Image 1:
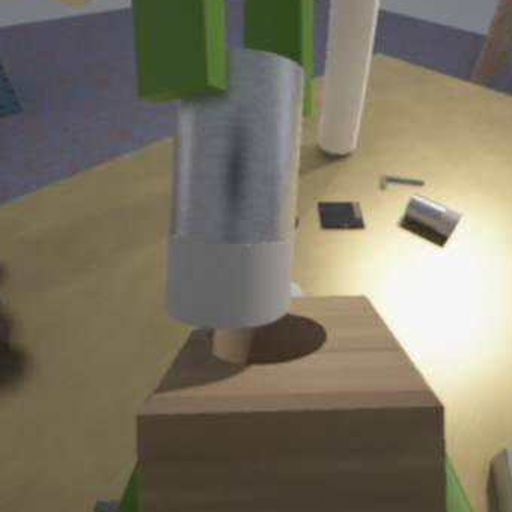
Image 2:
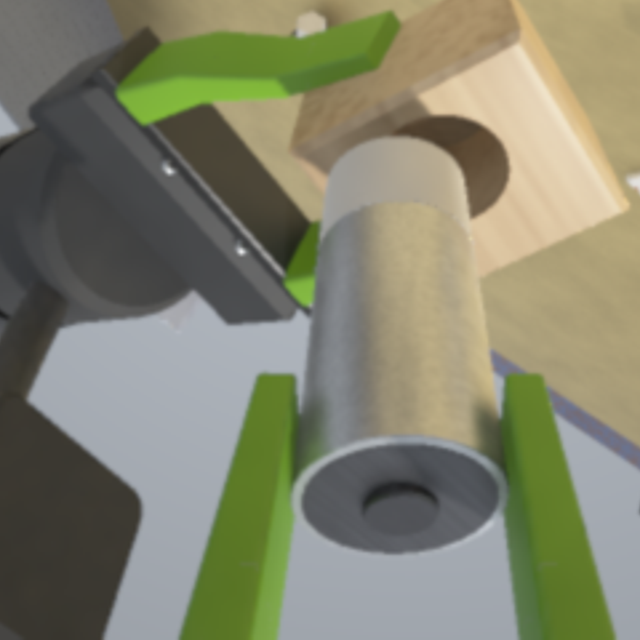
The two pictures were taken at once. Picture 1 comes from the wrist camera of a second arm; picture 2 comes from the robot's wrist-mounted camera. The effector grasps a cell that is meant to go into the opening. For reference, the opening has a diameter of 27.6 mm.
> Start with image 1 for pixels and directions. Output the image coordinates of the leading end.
(228, 304)

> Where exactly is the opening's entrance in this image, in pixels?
(267, 334)

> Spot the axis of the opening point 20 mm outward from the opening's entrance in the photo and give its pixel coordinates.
(265, 247)

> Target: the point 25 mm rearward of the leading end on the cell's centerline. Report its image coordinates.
(235, 186)

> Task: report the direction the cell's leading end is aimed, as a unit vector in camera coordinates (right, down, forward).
[-0.06, 1.00, 0.01]

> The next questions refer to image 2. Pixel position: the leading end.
(395, 190)

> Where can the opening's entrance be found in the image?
(442, 171)

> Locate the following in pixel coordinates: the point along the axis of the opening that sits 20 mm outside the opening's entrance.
(448, 246)

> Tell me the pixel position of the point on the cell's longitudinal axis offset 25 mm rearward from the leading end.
(397, 310)

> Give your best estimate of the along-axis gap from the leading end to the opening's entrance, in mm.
9.4

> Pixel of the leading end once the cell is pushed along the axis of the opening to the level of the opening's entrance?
(396, 158)

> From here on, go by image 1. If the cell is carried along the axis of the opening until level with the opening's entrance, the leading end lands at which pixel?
(229, 348)

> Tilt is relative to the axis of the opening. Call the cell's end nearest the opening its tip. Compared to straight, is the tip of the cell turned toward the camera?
No

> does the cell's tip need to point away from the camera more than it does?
no

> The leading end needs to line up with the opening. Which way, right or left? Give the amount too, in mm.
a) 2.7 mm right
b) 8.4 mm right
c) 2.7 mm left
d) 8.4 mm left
b

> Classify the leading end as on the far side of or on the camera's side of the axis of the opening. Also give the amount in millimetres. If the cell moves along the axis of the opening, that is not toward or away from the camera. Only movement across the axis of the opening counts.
5.5 mm to the camera's side

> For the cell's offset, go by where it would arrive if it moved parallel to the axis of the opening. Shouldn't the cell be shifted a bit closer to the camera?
No
